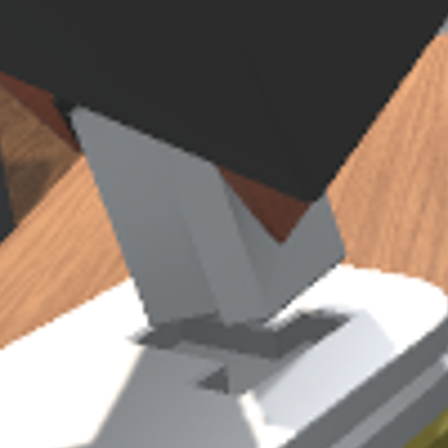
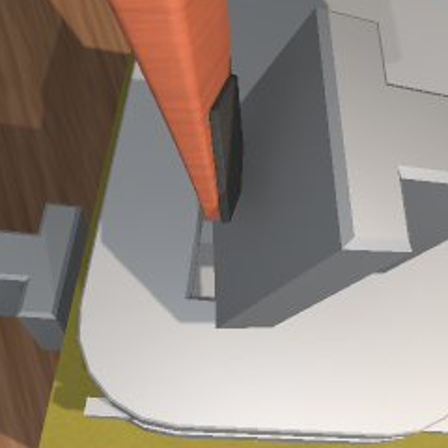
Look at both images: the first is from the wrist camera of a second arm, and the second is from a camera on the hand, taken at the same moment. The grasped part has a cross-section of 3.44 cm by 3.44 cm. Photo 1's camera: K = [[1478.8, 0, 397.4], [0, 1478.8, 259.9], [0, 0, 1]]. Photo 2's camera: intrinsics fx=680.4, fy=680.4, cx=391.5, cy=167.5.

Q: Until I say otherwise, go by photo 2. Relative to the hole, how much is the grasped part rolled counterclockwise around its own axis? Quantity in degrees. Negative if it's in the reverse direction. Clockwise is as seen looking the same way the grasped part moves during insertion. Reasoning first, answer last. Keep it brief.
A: Across its bottom, its midline runs from [292, 160] to [306, 321]
Matched to the hole, that would run from [304, 163] to [292, 320]
So it's rolled about 9° counterclockwise
So: 9
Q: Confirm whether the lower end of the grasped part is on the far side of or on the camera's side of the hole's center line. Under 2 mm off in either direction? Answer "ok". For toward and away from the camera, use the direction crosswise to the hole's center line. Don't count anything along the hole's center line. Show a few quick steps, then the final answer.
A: Photo 2: bottom at [299, 237], hole at [296, 215]
Photo 1: bottom at [239, 304], hole at [223, 338]
Let g be the gap along the axis, d the offset away from photo 2's camera, and s the offset to the right in photo 2
s ≈ 2.2 mm
In photo 2 it looks -3.6 mm out along the axis: 0.4 g + 0.91 d - 0.02 s = -3.6
In photo 1 it looks 6.3 mm out along the axis: 0.91 g - 0.21 d + 0.35 s = 6.3
Solving: g = 4.7 mm, d = -6.0 mm
So: camera's side
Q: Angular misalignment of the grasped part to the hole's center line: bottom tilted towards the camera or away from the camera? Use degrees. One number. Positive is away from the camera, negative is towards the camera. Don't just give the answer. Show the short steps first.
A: Bottom at [299, 237]
30 mm back along its center line: [379, 177]
If it were straight, that would be at [330, 168]
The difference has a component of 15.0 px away from the camera
At about 5.63 px/mm, that's 15.0 / 5.63 = 2.7 mm
Its rear end leans asin(2.7 / 30) = 5° that way, so its bottom points towards the camera
So: -5
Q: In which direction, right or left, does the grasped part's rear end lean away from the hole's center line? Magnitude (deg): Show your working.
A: Bottom at [299, 237]
30 mm back along its center line: [379, 177]
If it were straight, that would be at [330, 168]
The difference has a component of 49.5 px right
At about 6.43 px/mm, that's 49.5 / 6.43 = 7.7 mm
Its rear end leans asin(7.7 / 30) = 15° that way, so its bottom points left
So: right, 15 deg
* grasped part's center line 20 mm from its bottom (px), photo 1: [205, 210]
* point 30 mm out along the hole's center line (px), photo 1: [204, 194]
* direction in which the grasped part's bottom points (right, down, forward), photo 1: [0.31, 0.92, 0.23]
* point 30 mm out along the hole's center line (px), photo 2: [325, 146]
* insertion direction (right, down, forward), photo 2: [-0.28, 0.44, 0.86]
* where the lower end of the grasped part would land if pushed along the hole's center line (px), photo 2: [295, 245]
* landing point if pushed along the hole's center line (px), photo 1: [241, 325]
